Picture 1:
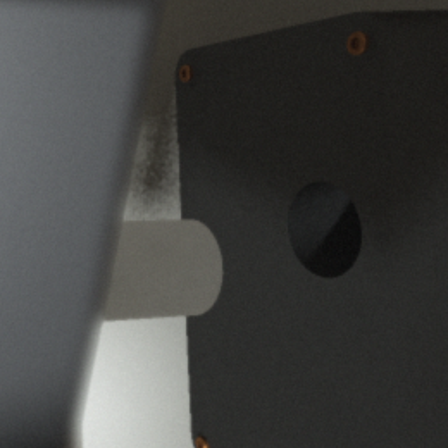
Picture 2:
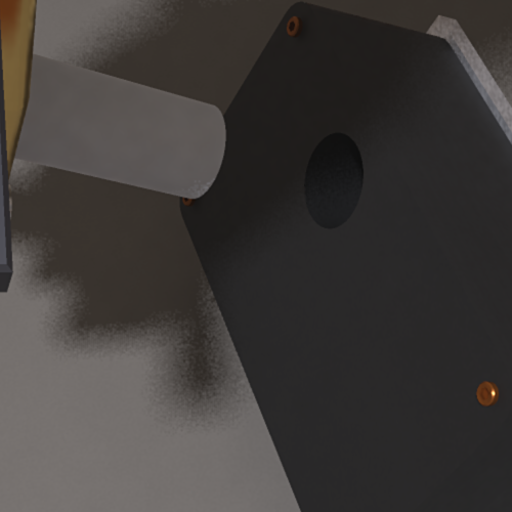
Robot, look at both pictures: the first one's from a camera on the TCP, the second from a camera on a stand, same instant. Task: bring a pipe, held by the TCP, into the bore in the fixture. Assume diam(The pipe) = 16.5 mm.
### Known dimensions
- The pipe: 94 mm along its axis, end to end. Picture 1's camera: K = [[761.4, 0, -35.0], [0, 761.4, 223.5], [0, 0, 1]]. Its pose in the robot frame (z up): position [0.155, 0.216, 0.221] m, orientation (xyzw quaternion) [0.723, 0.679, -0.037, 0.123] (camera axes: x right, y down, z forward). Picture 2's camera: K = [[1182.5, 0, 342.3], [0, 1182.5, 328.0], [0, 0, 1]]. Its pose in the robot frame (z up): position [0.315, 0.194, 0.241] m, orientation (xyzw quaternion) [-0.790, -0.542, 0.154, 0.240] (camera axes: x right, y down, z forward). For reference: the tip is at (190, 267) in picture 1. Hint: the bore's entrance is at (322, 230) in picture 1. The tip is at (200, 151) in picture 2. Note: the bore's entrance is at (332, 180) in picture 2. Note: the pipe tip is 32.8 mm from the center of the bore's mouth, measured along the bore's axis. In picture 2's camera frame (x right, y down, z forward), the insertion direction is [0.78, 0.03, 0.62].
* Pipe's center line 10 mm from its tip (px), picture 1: (141, 269)
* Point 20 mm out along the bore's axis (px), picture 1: (235, 242)
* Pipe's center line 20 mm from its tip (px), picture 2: (93, 124)
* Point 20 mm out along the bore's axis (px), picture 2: (246, 168)
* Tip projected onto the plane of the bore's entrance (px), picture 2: (349, 173)
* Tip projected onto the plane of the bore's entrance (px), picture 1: (340, 244)

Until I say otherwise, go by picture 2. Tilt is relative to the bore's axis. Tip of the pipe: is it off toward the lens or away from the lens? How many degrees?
Toward the lens, 3°

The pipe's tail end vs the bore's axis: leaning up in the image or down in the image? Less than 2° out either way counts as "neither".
Up

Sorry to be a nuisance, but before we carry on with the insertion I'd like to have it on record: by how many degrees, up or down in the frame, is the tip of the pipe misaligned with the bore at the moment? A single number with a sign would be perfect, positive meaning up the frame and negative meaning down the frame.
-5°

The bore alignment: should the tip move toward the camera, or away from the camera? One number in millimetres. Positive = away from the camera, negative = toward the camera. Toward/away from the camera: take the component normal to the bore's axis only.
+5

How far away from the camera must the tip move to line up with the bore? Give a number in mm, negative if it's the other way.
+5
